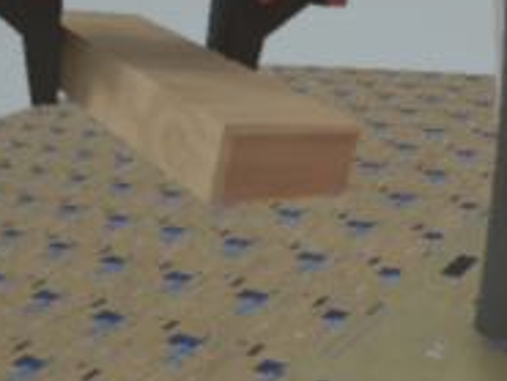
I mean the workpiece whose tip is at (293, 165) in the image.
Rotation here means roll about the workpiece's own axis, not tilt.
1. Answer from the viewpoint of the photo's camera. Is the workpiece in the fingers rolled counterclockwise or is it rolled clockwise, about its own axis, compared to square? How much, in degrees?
clockwise, 7.1°
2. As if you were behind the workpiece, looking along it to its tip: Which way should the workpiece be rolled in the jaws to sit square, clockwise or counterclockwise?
clockwise
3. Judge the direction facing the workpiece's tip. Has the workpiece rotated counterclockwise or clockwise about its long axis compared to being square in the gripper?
clockwise
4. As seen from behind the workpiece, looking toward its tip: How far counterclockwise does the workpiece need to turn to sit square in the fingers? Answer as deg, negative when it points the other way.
-7.1
